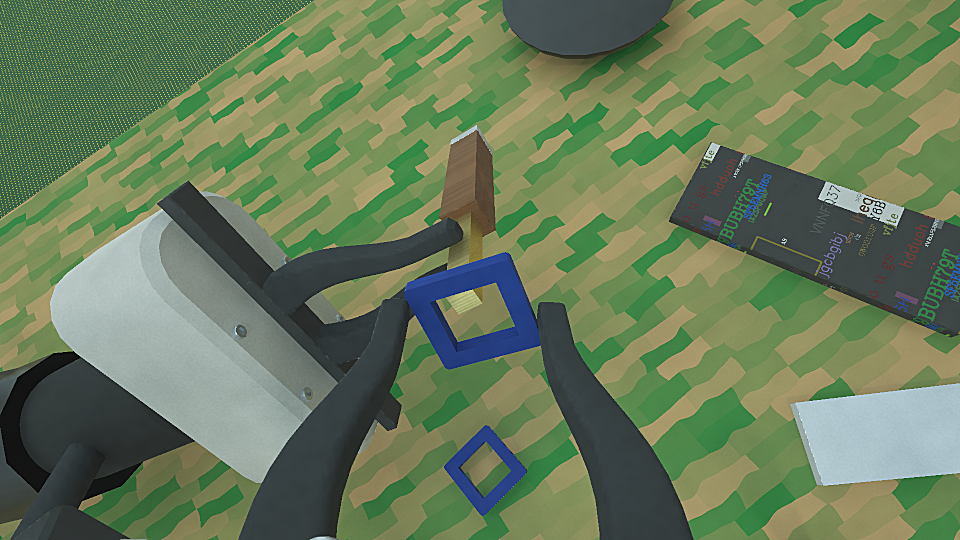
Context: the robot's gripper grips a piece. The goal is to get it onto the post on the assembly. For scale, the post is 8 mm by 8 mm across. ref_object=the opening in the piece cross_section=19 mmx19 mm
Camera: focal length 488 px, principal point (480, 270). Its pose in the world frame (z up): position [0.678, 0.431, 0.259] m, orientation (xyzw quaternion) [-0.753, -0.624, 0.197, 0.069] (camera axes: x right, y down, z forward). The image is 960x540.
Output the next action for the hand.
Roll the piece 9.5° counterclockwise, as seen from its rear end. Then slide it straight on.
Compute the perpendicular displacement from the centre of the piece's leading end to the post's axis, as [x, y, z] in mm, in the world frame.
[-1.5, -3.1, 2.1]
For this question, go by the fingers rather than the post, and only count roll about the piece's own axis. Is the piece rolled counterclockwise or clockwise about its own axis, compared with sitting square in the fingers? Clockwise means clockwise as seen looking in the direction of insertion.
Counterclockwise
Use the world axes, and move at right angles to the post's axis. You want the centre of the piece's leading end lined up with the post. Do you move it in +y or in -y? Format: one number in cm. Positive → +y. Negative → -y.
-0.31
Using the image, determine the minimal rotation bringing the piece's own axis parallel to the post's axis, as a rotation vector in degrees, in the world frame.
[-1, 1, 1]
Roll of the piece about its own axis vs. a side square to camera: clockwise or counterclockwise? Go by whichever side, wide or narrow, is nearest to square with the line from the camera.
Counterclockwise
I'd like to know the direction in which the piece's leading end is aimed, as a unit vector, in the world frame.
[-0.81, 0.03, -0.59]
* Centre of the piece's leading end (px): (476, 309)
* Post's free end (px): (463, 299)
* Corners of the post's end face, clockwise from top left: (443, 295), (468, 283), (482, 303), (458, 314)
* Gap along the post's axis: 0.24 cm
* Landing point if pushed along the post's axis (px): (476, 304)
